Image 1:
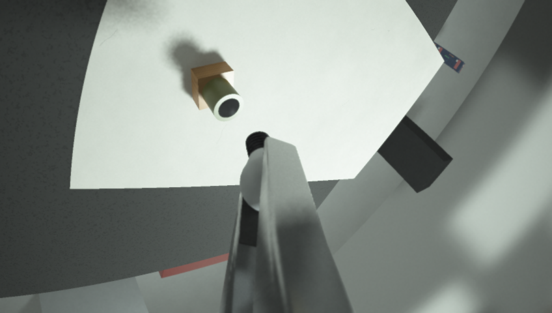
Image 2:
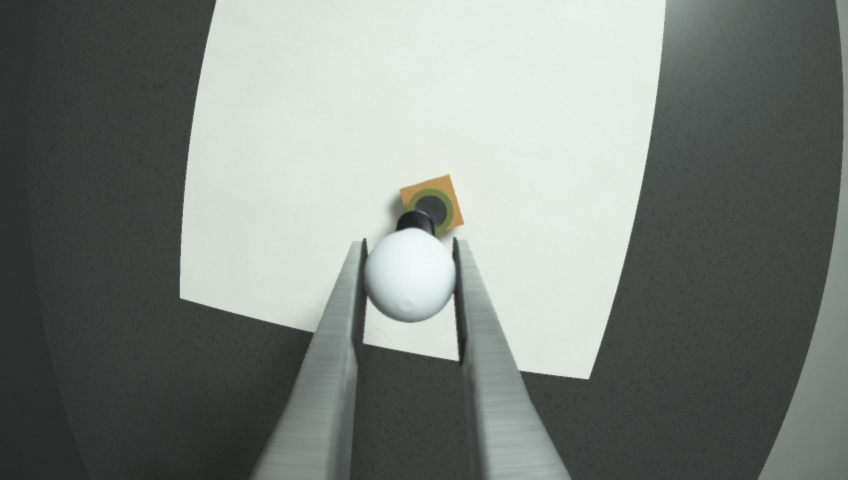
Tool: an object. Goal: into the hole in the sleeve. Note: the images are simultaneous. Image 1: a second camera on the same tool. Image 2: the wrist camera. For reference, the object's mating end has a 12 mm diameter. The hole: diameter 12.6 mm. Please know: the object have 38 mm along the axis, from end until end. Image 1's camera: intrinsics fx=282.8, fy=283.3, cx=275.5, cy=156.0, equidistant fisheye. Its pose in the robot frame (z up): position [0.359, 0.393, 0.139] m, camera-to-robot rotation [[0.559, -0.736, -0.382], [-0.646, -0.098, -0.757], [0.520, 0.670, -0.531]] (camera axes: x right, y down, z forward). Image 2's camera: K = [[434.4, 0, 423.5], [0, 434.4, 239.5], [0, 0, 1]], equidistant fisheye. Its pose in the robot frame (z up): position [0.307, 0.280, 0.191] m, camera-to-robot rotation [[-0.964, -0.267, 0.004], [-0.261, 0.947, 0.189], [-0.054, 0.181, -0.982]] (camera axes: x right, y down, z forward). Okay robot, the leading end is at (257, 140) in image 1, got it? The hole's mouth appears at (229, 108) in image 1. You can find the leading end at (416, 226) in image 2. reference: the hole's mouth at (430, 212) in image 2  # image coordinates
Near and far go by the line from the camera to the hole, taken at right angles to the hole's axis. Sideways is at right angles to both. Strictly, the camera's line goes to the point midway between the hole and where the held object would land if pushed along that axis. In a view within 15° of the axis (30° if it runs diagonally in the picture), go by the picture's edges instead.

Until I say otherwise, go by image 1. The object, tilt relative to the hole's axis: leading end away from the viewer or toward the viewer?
away
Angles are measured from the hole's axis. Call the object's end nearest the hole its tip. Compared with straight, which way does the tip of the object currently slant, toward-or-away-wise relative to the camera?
Away from the camera
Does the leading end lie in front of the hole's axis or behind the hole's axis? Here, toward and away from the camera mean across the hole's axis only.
in front
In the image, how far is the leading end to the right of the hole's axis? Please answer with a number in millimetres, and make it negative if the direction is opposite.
1.7
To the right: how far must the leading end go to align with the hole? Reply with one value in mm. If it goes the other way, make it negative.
-1.7
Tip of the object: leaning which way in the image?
Right
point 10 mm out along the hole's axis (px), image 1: (237, 119)
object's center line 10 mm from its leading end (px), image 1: (261, 155)
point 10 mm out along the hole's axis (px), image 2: (429, 215)
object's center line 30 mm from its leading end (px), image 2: (408, 285)
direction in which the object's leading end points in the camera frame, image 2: [0.05, -0.51, 0.86]
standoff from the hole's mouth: 30.8 mm
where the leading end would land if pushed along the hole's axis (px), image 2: (421, 214)
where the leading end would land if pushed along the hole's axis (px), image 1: (229, 103)
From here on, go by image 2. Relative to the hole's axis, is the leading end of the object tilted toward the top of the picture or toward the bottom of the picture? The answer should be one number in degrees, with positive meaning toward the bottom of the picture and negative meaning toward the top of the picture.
-20
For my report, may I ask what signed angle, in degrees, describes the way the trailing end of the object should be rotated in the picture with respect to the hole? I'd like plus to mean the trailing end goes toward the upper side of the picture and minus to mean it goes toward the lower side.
+20°
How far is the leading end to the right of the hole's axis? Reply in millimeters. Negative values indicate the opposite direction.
-3.1
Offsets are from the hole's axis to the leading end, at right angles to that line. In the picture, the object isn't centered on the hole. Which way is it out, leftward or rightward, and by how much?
Leftward, 3.1 mm
